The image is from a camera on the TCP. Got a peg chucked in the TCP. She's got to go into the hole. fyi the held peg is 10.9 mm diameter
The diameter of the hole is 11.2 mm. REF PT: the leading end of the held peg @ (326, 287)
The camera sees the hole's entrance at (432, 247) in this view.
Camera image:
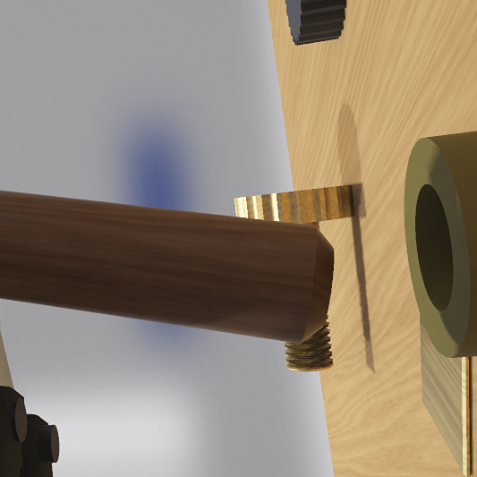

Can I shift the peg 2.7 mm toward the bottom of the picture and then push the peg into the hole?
Not yet. That move goes the wrong way. Tilt the peg's tail end 13 degrees toward the bottom of the picture, pivoting on its tip. Move the peg 2.7 mm toward the top of the picture. Then slide it straight in.

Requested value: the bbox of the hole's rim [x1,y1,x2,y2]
[415, 184, 453, 310]

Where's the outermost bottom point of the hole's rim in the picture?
(440, 310)

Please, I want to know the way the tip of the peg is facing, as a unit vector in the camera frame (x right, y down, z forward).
[0.96, 0.13, -0.26]

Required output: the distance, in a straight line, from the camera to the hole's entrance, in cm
7.5 cm

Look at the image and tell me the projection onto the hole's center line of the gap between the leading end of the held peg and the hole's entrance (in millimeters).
9.1

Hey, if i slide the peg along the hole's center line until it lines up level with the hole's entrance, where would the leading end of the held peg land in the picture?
(436, 277)

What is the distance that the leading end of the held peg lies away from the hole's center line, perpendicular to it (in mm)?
2.7
